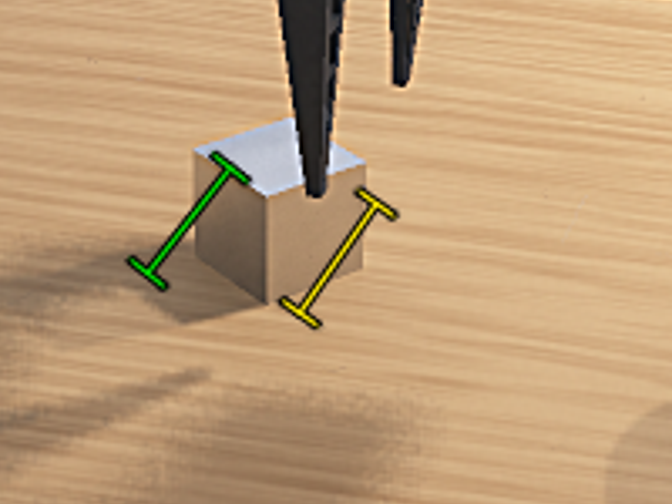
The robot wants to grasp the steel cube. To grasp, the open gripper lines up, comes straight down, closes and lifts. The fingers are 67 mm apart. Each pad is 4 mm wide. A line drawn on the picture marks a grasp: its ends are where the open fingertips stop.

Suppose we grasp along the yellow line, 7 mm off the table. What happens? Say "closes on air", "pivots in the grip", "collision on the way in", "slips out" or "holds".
slips out
